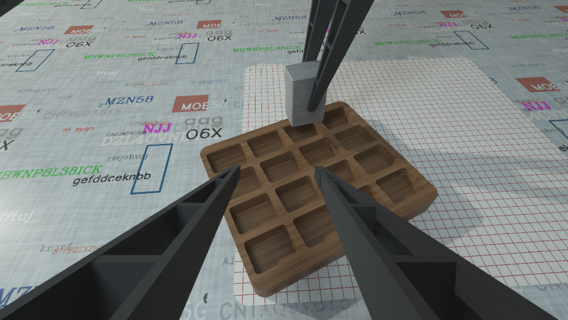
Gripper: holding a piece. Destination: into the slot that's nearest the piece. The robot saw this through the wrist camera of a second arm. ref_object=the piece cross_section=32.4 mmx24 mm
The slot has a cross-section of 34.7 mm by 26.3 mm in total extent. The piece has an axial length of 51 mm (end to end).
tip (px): (304, 116)
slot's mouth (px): (303, 130)
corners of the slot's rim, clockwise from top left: (282, 127), (311, 117), (324, 132), (294, 143)
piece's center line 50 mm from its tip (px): (306, 70)
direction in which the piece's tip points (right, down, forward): [0.01, 0.64, 0.76]
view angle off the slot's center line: 47°
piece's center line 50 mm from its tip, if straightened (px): (307, 70)
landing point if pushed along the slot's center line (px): (303, 129)
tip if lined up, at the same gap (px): (303, 117)
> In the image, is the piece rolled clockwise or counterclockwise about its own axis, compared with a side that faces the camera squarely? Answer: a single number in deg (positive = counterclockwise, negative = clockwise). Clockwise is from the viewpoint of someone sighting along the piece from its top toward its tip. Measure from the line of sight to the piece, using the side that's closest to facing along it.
+21
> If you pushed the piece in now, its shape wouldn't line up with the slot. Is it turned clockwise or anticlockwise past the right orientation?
It's turned clockwise past it.
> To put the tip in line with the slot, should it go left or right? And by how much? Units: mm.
0.0 mm
